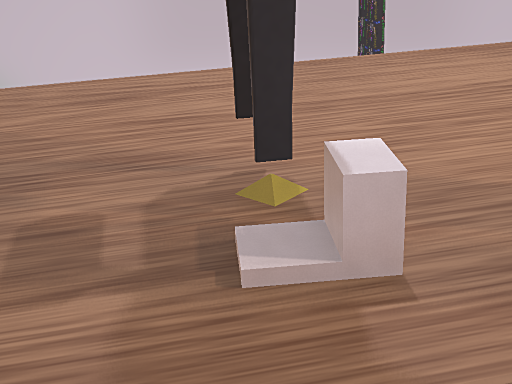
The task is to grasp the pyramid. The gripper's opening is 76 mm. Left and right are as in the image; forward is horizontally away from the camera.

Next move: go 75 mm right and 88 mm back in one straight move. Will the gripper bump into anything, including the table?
Yes
